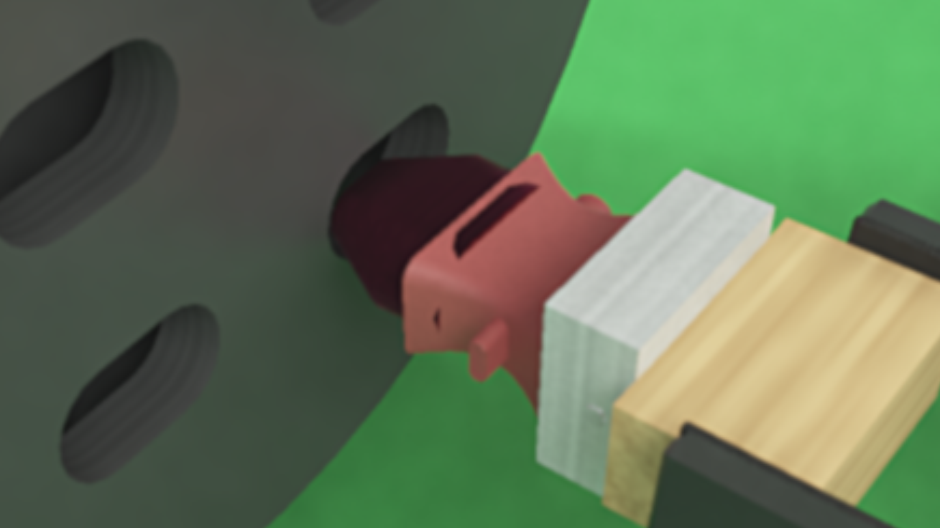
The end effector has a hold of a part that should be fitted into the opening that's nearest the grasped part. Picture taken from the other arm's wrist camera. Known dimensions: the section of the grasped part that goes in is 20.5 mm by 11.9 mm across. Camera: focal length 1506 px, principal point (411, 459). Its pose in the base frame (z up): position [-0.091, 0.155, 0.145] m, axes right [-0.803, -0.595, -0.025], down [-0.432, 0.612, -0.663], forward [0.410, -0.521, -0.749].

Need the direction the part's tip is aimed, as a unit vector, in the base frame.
[1.00, -0.02, 0.00]

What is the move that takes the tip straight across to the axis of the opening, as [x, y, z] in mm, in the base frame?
[0.0, -4.7, -0.8]

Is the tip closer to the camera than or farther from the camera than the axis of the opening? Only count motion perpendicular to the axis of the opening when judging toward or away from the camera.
closer

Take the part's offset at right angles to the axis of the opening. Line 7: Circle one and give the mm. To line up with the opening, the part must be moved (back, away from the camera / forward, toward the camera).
Back, away from the camera, 3.9 mm

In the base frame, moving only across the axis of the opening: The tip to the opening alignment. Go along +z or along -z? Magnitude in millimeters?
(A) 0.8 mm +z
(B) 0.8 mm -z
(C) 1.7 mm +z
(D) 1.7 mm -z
B

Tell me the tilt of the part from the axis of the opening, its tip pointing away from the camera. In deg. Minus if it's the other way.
1

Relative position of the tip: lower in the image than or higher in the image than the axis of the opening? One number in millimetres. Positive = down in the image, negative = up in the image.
2.8

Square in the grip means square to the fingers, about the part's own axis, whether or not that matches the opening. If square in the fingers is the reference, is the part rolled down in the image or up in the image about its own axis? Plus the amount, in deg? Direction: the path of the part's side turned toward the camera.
0°

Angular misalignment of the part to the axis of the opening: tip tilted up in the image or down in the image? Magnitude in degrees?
1° up

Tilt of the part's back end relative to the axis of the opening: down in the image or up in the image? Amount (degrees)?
1° down

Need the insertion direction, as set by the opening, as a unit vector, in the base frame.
[1.00, 0.00, 0.00]

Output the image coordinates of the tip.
(365, 199)

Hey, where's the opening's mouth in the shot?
(390, 181)

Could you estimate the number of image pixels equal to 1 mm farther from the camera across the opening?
4.6

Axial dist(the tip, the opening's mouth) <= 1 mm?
yes

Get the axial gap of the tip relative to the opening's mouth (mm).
0.3

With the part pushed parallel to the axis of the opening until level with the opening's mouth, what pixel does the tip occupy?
(363, 198)

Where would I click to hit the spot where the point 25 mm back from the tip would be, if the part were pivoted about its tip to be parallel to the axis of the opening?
(567, 292)
